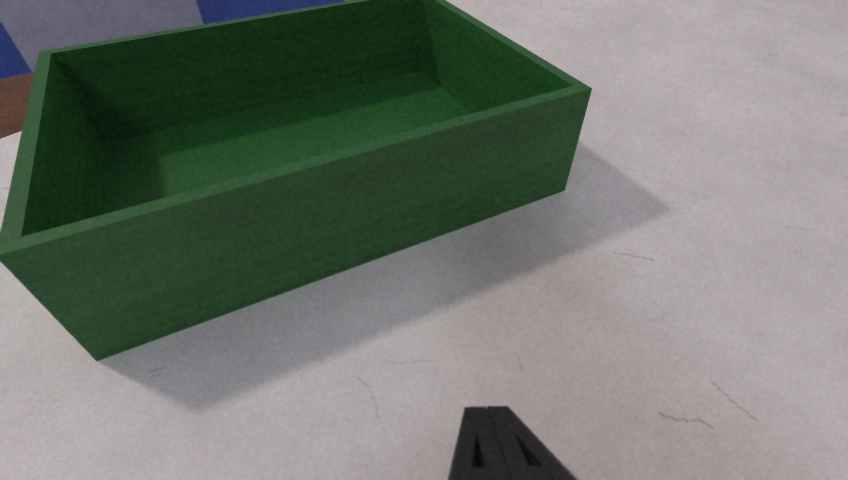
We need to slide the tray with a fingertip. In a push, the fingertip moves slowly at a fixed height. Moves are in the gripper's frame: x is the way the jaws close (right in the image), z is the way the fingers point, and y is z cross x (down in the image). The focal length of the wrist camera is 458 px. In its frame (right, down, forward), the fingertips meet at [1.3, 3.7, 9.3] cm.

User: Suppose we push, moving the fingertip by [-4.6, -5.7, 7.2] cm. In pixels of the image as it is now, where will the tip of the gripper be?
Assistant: [321, 163]

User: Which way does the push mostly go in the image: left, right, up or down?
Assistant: up

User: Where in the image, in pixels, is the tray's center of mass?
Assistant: [310, 138]

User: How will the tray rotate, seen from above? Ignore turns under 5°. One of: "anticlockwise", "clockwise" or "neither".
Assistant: neither

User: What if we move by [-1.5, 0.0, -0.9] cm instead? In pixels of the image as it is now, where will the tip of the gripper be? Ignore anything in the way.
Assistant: [414, 452]
